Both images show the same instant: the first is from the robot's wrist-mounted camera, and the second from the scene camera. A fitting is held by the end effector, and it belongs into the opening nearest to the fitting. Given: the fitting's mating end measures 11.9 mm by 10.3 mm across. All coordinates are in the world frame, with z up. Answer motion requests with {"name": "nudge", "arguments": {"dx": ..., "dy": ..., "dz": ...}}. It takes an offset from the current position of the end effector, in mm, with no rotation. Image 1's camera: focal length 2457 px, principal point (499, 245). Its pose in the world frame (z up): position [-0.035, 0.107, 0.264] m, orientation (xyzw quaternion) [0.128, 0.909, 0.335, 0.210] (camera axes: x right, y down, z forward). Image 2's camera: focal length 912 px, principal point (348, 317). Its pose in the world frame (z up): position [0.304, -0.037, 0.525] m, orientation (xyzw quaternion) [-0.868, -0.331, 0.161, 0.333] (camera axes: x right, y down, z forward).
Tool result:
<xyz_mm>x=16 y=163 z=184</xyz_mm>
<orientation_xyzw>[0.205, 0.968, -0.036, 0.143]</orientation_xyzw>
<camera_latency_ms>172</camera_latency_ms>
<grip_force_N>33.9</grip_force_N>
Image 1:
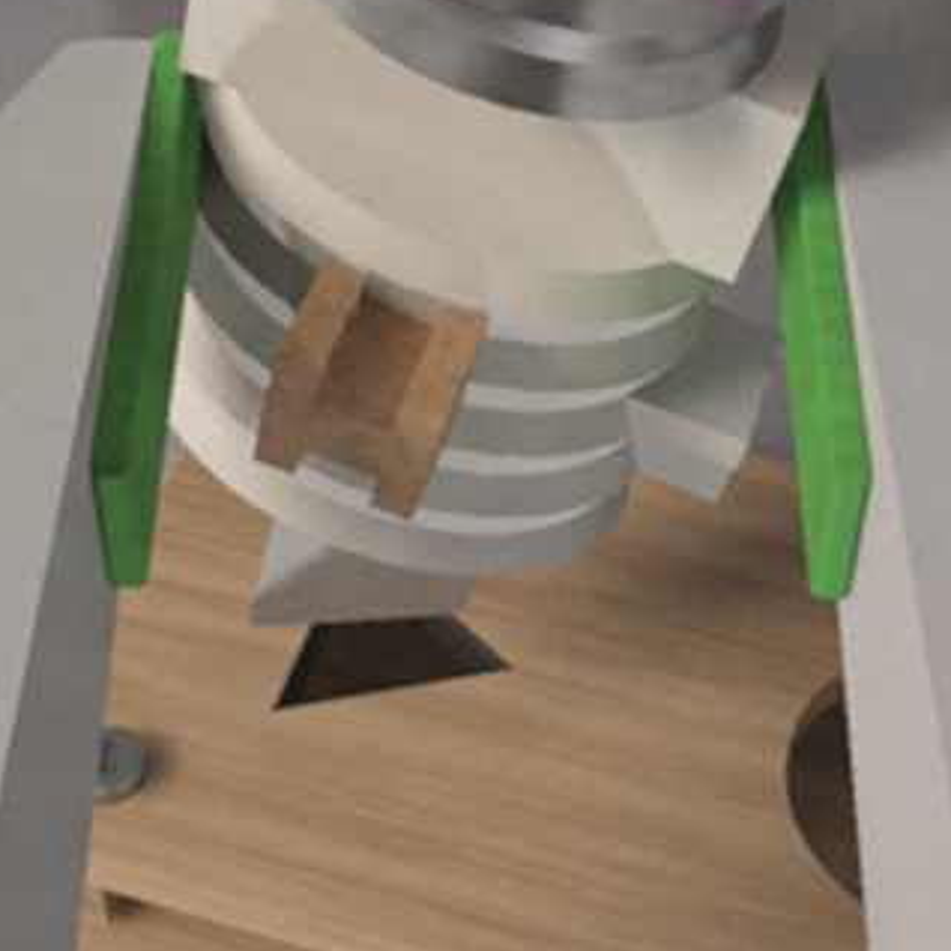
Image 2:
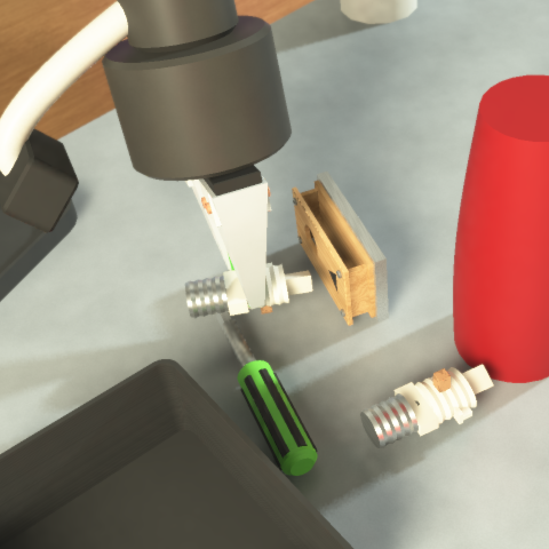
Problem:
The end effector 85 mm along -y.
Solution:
{"name": "nudge", "arguments": {"dx": 0, "dy": -85, "dz": 0}}
